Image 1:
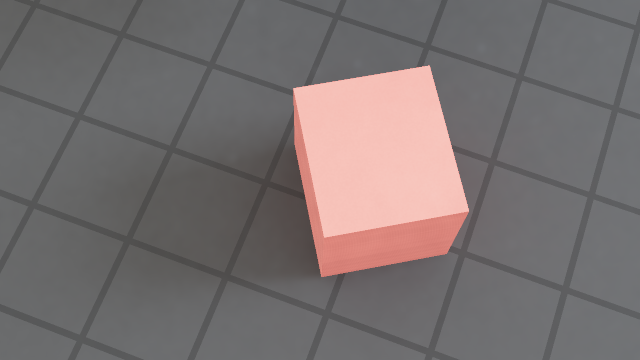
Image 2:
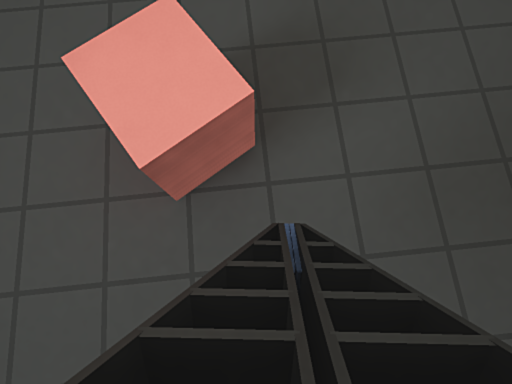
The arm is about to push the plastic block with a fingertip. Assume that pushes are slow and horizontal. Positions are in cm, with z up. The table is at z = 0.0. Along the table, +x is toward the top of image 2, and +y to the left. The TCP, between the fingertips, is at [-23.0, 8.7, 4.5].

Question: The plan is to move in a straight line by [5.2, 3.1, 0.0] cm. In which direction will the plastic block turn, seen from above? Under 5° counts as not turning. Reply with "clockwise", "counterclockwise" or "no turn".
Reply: counterclockwise

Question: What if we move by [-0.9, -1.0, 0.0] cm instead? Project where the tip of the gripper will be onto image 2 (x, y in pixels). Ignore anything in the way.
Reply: [319, 268]

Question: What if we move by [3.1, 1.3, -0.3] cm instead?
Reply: [247, 155]

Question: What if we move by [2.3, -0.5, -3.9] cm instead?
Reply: [288, 199]

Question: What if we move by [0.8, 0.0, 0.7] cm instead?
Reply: [289, 213]

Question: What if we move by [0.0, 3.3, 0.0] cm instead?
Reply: [187, 241]

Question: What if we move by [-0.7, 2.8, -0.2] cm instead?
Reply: [203, 262]
